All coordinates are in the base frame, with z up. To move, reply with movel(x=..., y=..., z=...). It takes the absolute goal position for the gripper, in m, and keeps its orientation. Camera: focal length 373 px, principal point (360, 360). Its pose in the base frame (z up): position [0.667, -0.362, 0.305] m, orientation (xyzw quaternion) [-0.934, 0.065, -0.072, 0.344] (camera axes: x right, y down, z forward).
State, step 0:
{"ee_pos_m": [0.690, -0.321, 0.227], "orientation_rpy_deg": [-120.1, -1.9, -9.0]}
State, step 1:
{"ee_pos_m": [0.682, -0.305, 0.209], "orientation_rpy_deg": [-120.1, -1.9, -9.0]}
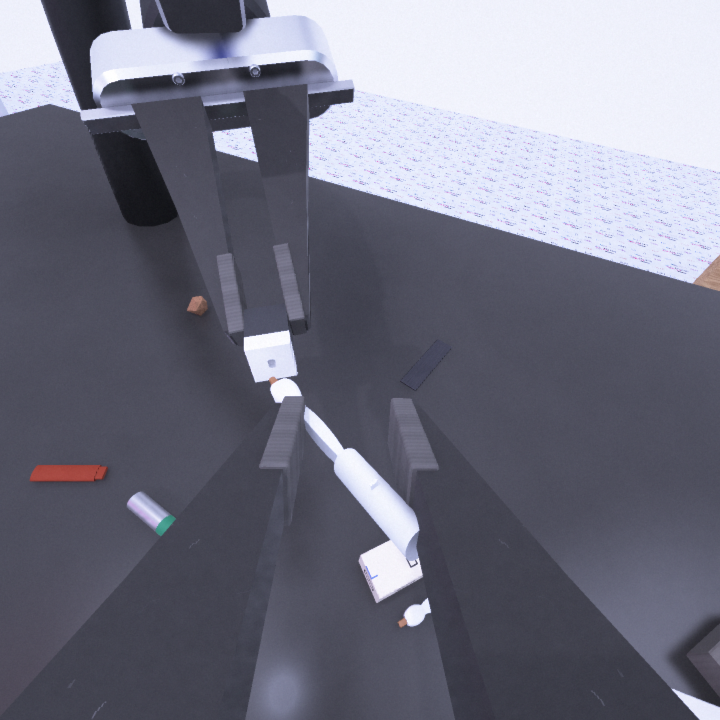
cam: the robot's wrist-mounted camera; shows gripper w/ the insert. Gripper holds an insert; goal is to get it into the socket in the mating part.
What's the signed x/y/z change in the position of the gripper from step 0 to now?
[-0.008, 0.016, -0.018]
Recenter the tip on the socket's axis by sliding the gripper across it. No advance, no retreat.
movel(x=0.682, y=-0.305, z=0.208)
